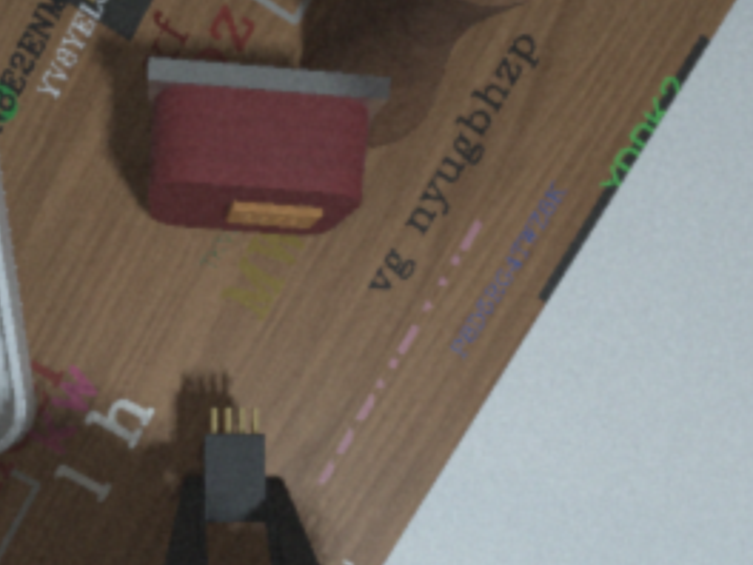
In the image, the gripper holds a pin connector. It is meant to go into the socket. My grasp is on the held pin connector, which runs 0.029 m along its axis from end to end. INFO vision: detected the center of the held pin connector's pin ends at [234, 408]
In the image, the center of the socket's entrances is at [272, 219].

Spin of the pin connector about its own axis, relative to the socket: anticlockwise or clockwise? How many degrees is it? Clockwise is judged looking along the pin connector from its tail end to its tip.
Unclear from this view: somewhere between 7.0° clockwise and 22.0° anticlockwise. A closer look or another angle would help.
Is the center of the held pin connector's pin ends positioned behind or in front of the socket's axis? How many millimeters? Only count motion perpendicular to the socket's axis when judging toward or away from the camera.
Hard to tell from this view: probably between 0 mm and 13 mm behind. A closer look or another angle would help.
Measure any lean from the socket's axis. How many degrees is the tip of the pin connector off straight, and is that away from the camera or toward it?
4.7°, away from the camera
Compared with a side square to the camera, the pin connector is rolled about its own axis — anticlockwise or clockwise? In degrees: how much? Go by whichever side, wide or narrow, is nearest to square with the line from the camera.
Can't tell exactly from this view: somewhere between 16.0° clockwise and 13.0° anticlockwise. A closer look or another angle would help.
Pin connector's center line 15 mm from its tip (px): [234, 467]
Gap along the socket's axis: 45 mm
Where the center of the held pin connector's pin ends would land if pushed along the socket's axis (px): [248, 222]
